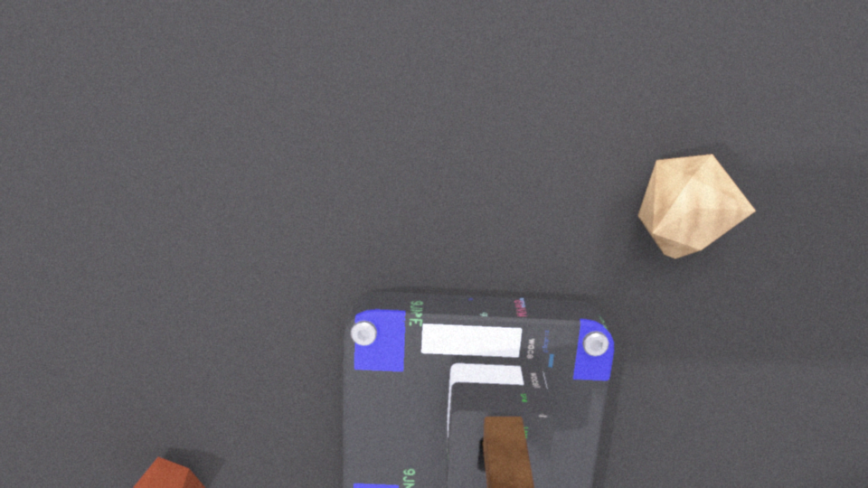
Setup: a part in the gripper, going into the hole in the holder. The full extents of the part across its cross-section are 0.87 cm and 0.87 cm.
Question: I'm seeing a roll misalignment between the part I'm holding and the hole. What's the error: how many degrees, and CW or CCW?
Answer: 3° CCW

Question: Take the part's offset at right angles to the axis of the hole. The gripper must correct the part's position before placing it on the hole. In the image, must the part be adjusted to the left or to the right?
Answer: To the left

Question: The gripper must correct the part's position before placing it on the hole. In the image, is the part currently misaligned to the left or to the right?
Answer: To the right

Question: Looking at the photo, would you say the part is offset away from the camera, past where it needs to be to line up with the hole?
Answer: No

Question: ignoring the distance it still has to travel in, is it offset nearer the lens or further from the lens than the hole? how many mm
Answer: nearer the lens, 7.5 mm

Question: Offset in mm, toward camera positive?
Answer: 7.5 mm
